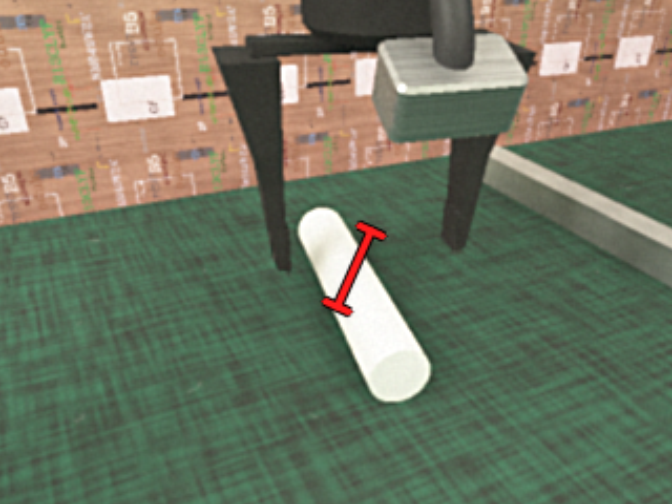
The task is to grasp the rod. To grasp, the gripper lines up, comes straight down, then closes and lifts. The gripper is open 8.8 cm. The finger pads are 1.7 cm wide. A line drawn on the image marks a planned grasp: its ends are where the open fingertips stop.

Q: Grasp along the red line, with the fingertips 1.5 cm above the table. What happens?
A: A finger hits the rod on the way in.
